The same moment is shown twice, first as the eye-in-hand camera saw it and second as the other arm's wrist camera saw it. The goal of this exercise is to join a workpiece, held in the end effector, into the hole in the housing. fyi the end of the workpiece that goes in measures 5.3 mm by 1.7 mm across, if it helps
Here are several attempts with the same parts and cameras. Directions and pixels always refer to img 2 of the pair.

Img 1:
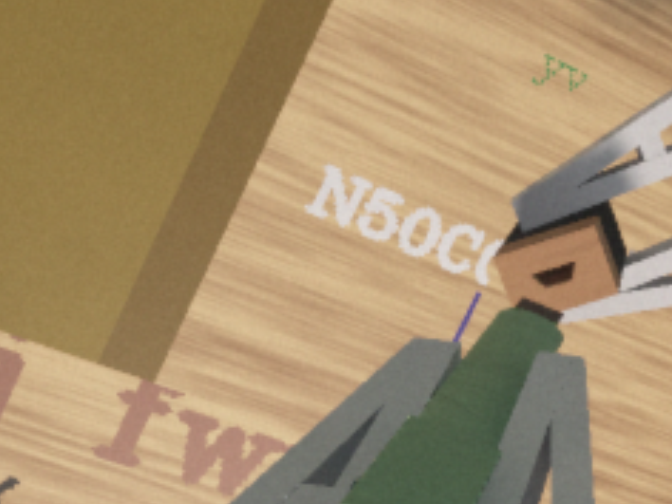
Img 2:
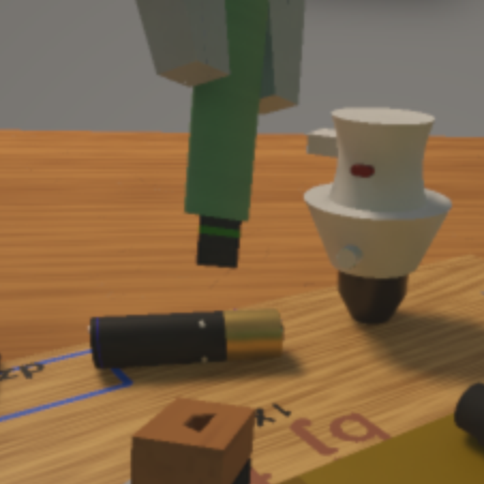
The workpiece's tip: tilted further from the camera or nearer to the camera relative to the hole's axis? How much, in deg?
5° nearer
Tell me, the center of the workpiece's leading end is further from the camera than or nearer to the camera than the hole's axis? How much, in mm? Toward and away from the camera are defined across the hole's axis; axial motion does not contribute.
1.2 mm nearer
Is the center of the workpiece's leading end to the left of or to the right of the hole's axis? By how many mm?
0.7 mm right
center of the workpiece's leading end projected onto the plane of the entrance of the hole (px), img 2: [204, 424]
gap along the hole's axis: 18.6 mm

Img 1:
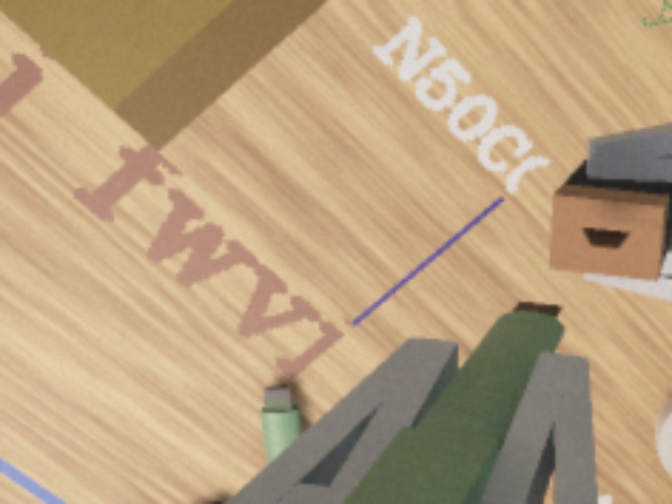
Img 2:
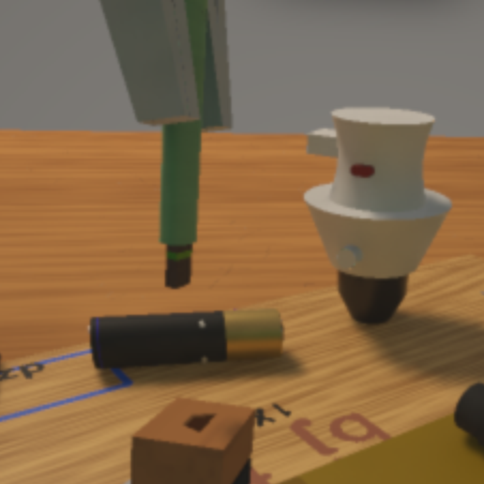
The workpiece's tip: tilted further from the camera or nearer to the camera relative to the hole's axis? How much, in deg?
0°
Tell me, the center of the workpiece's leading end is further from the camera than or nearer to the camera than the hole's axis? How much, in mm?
6.2 mm further
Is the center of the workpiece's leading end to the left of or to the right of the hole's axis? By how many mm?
3.2 mm left
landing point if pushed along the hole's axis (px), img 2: [172, 402]
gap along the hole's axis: 14.8 mm

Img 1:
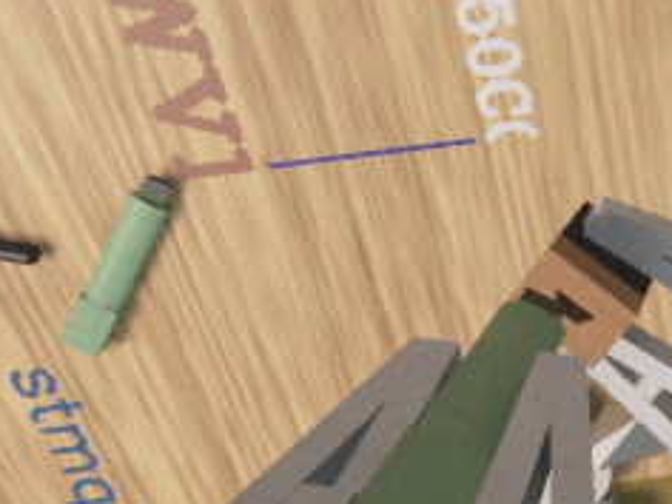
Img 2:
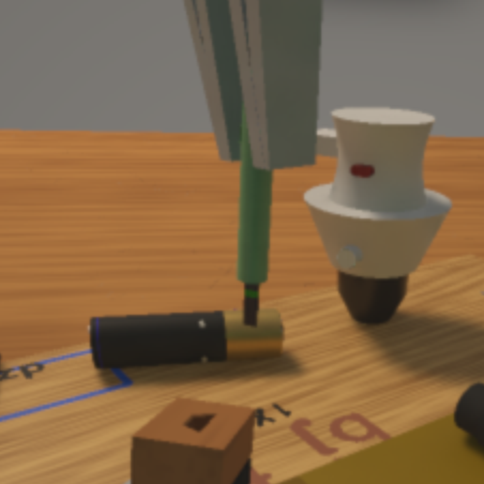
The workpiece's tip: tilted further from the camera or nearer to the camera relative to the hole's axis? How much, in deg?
1° further
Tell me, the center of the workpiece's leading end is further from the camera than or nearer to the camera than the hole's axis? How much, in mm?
2.5 mm further
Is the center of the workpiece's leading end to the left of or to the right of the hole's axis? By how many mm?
5.3 mm right
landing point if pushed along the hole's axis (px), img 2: [243, 416]
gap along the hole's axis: 11.9 mm

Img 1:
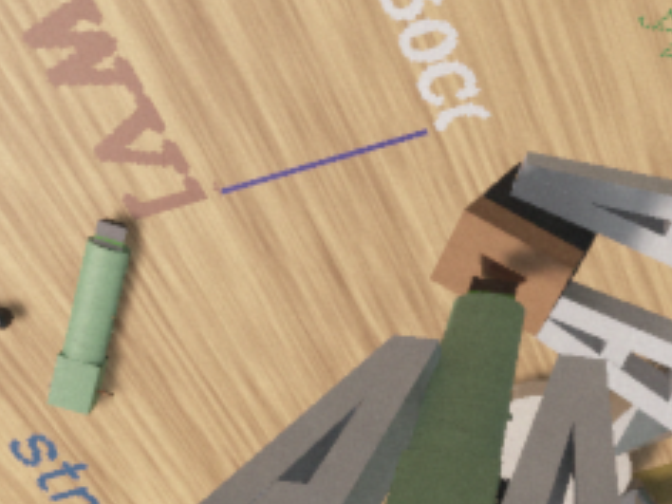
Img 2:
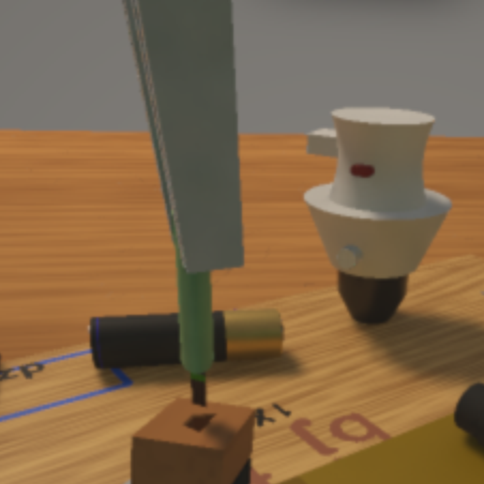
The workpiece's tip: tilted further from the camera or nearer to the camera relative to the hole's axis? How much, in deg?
12° further
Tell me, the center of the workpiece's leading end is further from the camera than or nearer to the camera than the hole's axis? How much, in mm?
0.3 mm nearer
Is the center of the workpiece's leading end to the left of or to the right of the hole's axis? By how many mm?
0.0 mm
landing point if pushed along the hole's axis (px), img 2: [198, 421]
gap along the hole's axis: 3.1 mm

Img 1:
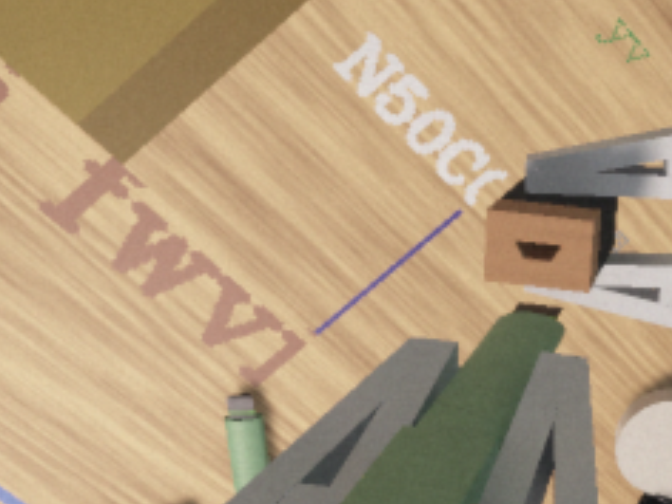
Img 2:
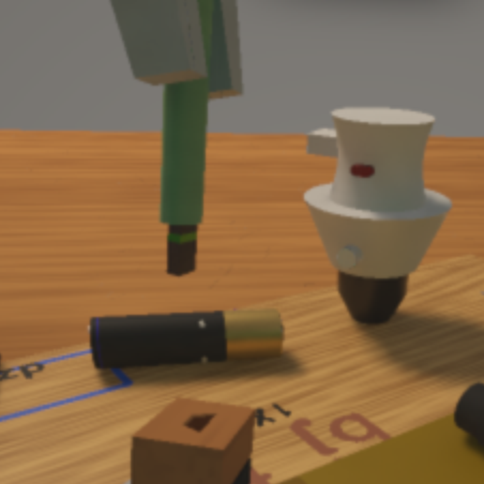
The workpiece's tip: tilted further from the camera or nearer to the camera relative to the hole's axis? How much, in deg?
0°
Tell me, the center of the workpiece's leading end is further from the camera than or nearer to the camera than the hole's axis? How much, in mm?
4.0 mm nearer
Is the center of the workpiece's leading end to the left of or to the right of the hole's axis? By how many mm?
2.7 mm left
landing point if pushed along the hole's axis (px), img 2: [173, 432]
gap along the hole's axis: 18.0 mm

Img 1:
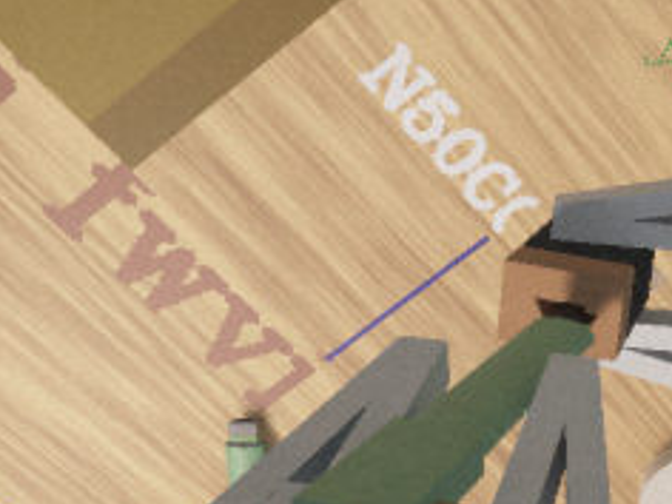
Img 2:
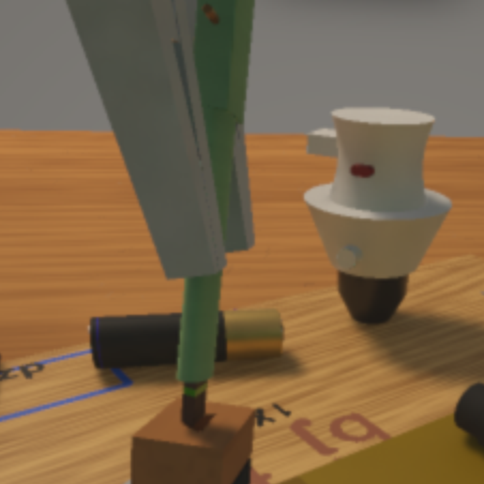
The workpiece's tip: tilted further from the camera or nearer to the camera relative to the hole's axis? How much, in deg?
6° nearer
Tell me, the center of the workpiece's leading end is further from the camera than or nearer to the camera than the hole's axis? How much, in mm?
2.4 mm nearer
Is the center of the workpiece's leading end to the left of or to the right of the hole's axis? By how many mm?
0.8 mm left
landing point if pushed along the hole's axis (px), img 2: [191, 427]
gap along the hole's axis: 1.0 mm
